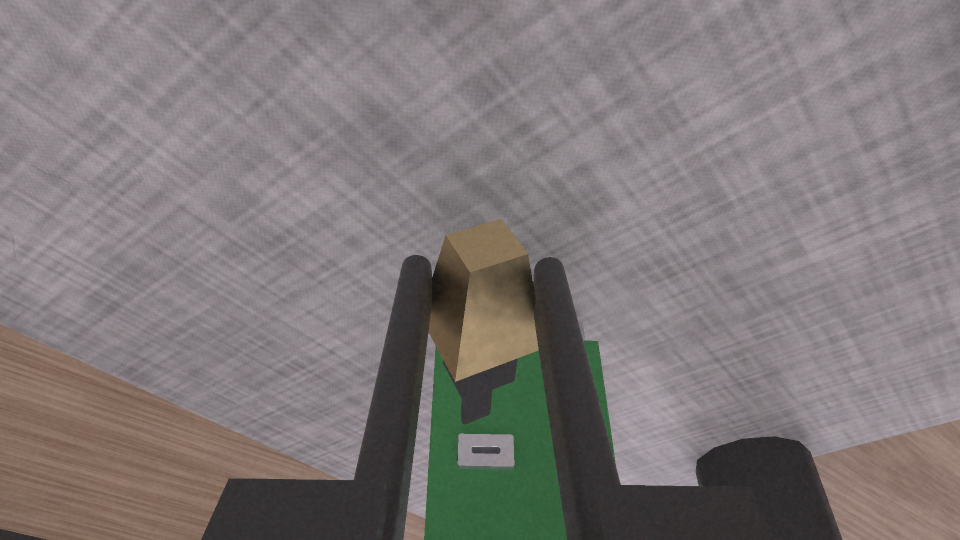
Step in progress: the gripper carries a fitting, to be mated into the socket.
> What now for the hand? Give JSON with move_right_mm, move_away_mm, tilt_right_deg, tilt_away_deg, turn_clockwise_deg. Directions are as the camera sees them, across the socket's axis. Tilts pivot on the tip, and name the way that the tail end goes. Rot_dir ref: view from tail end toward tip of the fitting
{"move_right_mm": 2.9, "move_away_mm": 1.8, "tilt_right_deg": -1, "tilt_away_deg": -3, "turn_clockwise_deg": 26}
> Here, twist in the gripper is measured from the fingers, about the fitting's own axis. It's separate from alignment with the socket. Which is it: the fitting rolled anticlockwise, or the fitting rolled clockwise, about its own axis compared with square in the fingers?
Anticlockwise
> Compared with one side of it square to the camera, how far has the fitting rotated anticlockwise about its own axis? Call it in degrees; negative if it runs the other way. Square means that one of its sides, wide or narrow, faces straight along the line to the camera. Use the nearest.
28.7
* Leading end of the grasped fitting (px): (475, 417)
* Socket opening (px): (485, 449)
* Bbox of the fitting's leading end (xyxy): [461, 409, 490, 424]
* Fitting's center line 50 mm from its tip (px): (485, 258)
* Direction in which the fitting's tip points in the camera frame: [-0.03, 0.70, 0.71]
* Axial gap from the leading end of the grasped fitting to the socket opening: 19.6 mm
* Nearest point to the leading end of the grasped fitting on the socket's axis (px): (488, 410)
